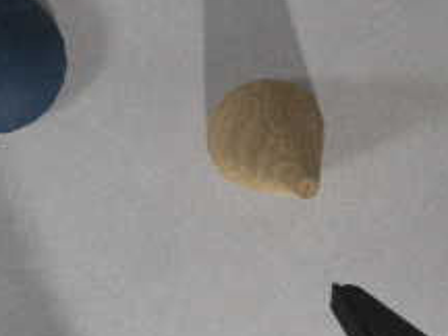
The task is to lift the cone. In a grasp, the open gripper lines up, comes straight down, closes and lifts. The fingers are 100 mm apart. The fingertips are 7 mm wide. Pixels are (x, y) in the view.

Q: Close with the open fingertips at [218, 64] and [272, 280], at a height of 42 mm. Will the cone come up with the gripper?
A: No.
